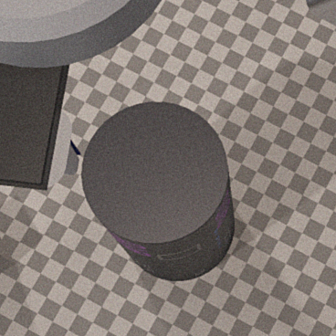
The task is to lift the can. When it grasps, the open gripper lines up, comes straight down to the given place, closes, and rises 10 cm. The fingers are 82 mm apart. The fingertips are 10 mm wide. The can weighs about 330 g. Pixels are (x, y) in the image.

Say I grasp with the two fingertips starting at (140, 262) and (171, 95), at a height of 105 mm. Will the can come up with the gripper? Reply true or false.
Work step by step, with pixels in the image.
Way in: clear.
The fingers overlap it by 17 mm from their tips.
Width at the pads: 65 mm
Once gripped, the pads press on it head-on.
Weight: about 330 g
Center of mass: (168, 201), 2 mm horizontally from the middle of where it's gripped
The pads can hold that.
Answer: true
